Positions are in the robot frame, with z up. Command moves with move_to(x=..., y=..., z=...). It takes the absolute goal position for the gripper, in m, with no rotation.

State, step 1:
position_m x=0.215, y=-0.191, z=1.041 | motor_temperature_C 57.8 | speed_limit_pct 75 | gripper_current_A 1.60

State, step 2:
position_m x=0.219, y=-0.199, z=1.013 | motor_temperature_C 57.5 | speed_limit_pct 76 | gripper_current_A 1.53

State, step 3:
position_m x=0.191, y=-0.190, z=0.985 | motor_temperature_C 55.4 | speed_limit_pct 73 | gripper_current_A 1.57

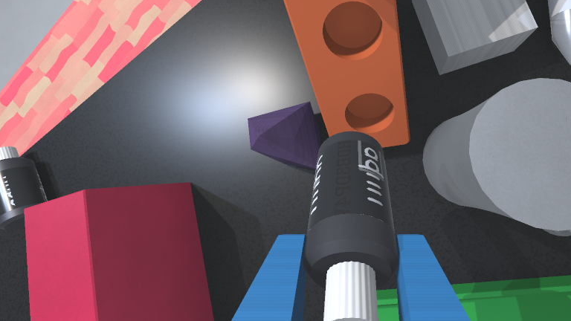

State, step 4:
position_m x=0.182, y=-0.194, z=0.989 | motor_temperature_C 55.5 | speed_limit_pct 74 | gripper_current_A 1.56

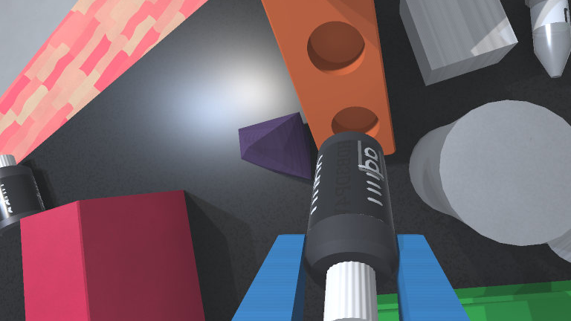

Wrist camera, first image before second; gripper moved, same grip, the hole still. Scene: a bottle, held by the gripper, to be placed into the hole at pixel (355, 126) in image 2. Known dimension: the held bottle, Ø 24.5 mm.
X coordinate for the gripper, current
0.182
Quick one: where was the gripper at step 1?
x=0.215, y=-0.191, z=1.041
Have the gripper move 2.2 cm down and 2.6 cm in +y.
move_to(x=0.182, y=-0.168, z=0.967)
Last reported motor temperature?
55.5 C
